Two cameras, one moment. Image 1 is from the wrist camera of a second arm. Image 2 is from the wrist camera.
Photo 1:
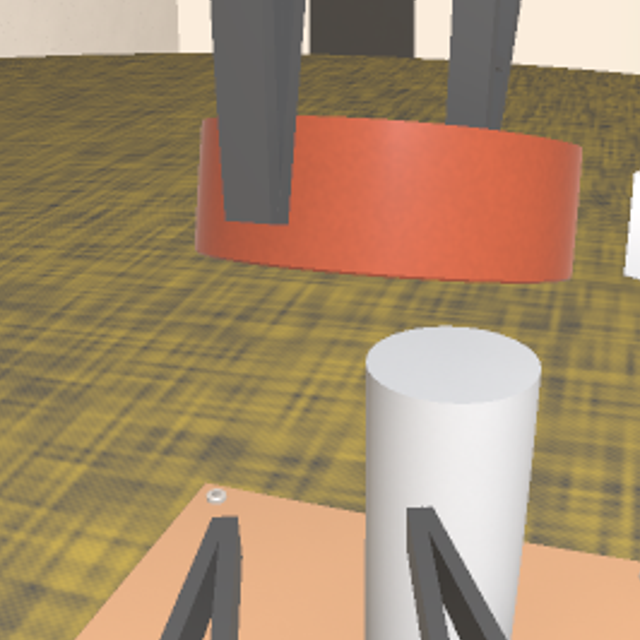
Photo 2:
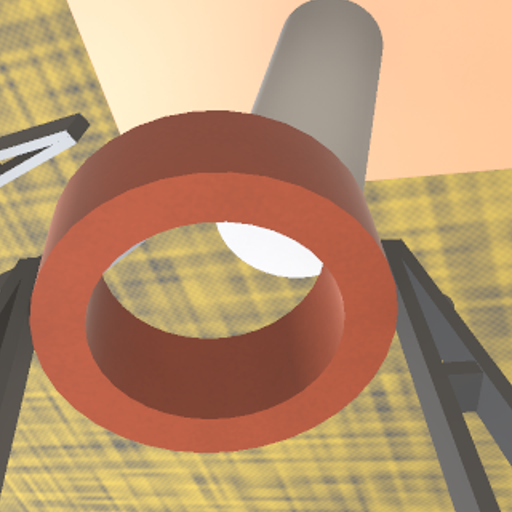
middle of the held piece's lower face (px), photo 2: [212, 252]

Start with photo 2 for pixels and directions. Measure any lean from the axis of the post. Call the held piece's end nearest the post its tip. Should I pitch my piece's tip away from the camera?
No.

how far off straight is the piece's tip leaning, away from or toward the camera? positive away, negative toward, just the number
+9°
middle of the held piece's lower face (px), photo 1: [383, 260]
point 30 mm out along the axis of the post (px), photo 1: [462, 142]
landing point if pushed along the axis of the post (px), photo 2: [235, 187]
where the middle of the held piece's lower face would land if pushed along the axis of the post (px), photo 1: [382, 373]
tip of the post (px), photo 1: [453, 362]

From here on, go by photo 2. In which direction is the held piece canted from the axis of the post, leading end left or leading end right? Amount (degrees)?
left, 14°

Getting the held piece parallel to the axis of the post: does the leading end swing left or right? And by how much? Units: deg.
right, 14°
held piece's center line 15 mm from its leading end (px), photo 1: [392, 140]
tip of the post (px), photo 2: [285, 224]

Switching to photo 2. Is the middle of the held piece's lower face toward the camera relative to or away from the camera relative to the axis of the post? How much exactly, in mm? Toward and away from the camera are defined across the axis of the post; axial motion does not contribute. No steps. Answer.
toward, 4 mm

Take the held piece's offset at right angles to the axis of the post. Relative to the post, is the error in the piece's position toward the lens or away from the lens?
Toward the lens
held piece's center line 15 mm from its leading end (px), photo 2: [215, 324]
